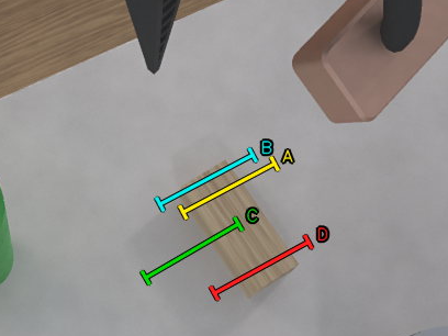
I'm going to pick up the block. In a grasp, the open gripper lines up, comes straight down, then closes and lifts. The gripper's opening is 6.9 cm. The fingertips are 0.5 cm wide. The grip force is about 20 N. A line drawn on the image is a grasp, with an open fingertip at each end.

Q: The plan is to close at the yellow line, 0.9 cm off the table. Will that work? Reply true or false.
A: true
